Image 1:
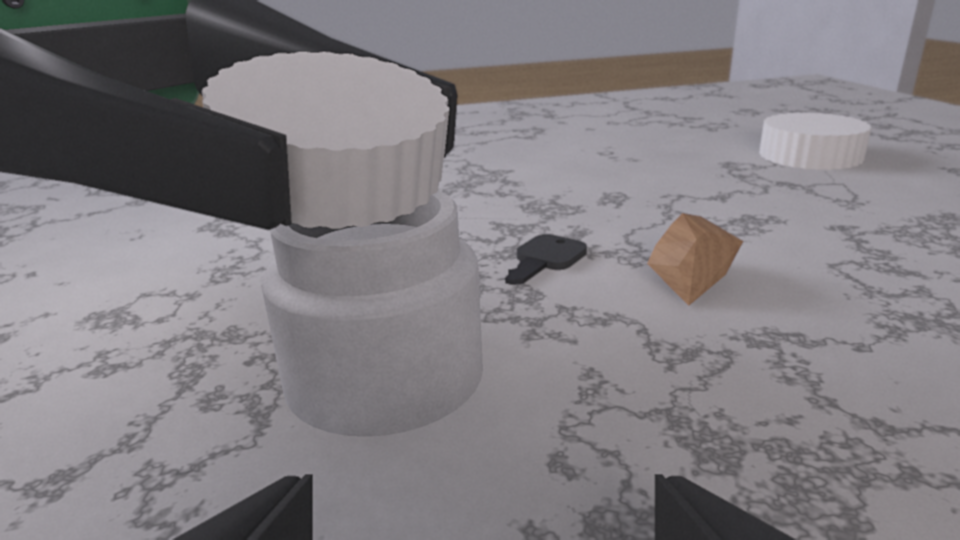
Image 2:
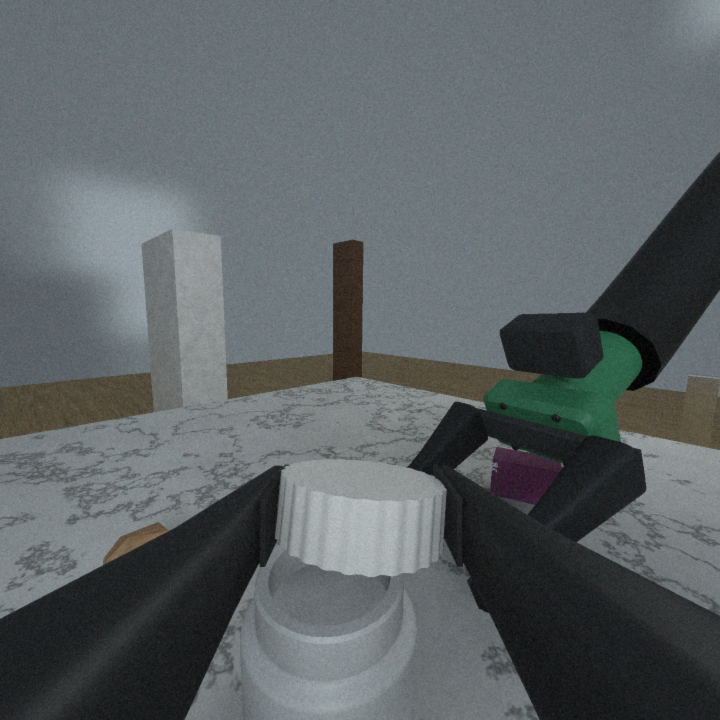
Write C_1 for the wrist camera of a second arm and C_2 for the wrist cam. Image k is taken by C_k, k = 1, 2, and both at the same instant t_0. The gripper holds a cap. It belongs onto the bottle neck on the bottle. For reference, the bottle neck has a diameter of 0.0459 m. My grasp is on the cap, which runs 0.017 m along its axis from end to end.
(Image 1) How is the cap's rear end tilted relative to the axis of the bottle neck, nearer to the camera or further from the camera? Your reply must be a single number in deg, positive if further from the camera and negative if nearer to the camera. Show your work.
If it were straight, the cap would be seen about 74° from end-on
It's seen about 61° from end-on
Its rear end leans 74 - 61 = 13° nearer to the camera, so its leading end points further from the camera
Answer: -13
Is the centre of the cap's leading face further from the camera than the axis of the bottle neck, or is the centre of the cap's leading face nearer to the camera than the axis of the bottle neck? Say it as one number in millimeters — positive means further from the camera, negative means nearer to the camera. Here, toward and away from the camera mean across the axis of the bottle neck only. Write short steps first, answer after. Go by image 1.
Image 1: leading end at (331, 166), bottle neck at (364, 210)
Image 2: leading end at (358, 533), bottle neck at (330, 571)
Let g be the gap along the axis, d the offset away from image 1's camera, and s the offset to the right in image 1
s ≈ -6.4 mm
In image 1 it looks 10.7 mm out along the axis: 0.94 g + 0.34 d + 0.01 s = 10.7
In image 2 it looks 8.6 mm across the axis (right is positive): -0.77 d - 0.64 s = 8.6
Solving: g = 13.6 mm, d = -5.8 mm
Answer: -5.8
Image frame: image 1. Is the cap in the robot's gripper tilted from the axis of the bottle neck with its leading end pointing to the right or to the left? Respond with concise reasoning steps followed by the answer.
Leading end at (331, 166)
10 mm back along its center line: (330, 126)
If it were straight, that would be at (324, 122)
The difference has a component of 5.5 px to the right
At about 4.64 px/mm, that's 5.5 / 4.64 = 1.2 mm
Its rear end leans asin(1.2 / 10) = 7° that way, so its leading end points to the left
Answer: left
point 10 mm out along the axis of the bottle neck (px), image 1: (359, 171)
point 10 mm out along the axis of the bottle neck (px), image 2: (330, 542)
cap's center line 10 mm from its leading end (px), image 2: (361, 499)
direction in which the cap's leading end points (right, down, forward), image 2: [-0.09, 0.99, -0.10]
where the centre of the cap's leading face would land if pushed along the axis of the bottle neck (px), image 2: (358, 572)
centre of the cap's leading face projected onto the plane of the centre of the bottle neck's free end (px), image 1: (339, 221)
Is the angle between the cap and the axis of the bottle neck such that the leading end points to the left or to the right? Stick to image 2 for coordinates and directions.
left
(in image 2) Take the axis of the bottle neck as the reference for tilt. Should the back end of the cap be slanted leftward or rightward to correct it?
It should be slanted leftward.
